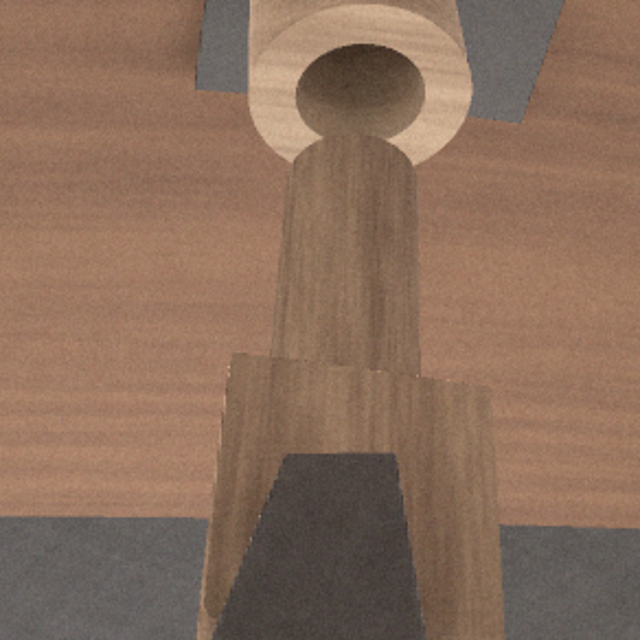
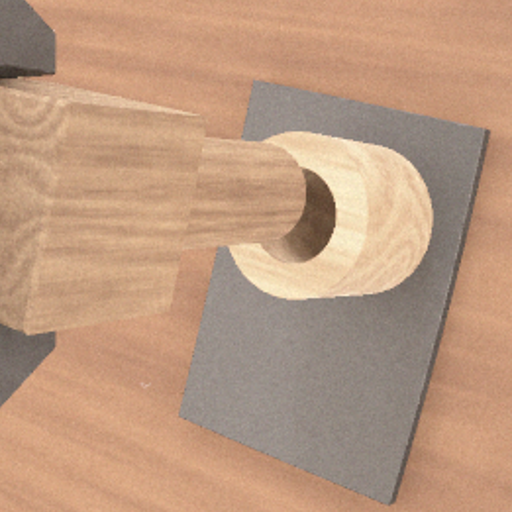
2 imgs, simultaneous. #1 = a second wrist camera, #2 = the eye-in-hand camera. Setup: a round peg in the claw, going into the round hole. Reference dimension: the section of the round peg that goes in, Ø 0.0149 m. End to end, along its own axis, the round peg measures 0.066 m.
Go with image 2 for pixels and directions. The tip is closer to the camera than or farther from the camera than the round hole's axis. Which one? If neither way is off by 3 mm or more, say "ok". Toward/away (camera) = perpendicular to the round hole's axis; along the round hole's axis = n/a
ok
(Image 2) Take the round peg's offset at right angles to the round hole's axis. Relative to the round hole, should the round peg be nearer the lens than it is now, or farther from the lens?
Farther
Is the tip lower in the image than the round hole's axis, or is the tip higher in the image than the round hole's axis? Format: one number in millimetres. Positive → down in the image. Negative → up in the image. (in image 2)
-3.1
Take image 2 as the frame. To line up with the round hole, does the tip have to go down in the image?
Yes
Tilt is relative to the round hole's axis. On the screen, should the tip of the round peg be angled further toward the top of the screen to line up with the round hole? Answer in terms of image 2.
No
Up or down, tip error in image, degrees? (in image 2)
Up 2.5°
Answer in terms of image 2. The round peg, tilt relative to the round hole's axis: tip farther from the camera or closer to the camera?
Farther
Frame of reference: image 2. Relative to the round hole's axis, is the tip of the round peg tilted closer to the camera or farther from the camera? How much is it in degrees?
4.7 degrees farther
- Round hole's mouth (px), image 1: (360, 95)
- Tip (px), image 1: (352, 184)
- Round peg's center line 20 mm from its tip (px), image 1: (347, 304)
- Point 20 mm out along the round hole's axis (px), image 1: (371, 204)
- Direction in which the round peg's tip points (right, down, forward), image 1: [0.00, -0.86, 0.52]
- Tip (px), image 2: (260, 192)
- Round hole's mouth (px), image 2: (293, 215)
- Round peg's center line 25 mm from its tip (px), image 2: (173, 192)
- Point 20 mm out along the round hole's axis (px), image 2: (224, 211)
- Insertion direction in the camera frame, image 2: [0.68, 0.05, 0.74]
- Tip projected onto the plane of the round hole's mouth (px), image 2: (303, 196)
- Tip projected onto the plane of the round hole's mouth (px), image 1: (346, 116)
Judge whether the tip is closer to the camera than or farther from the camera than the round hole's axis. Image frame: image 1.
Farther
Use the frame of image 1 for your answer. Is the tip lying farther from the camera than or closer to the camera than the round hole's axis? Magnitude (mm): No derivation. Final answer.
3.0 mm farther
